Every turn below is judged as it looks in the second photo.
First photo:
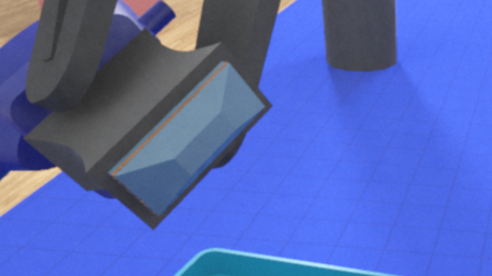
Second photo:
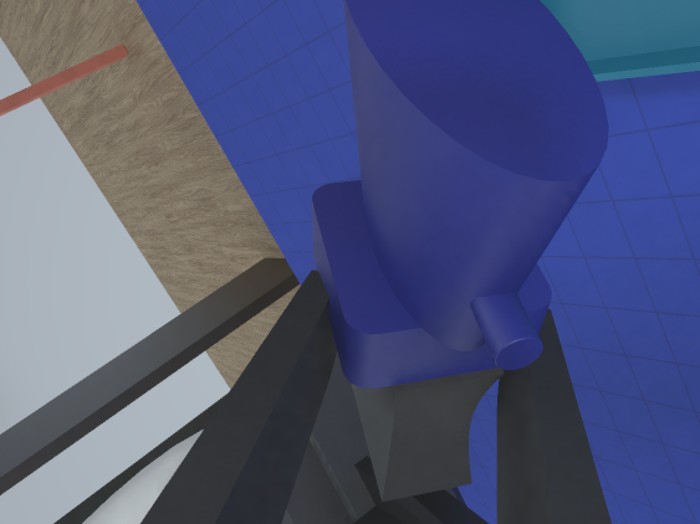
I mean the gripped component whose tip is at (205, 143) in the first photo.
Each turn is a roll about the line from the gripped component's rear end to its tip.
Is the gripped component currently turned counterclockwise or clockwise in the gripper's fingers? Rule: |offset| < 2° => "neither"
Counterclockwise
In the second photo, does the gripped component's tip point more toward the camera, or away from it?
Away
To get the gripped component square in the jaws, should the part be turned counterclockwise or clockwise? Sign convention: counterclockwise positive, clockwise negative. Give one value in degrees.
-23
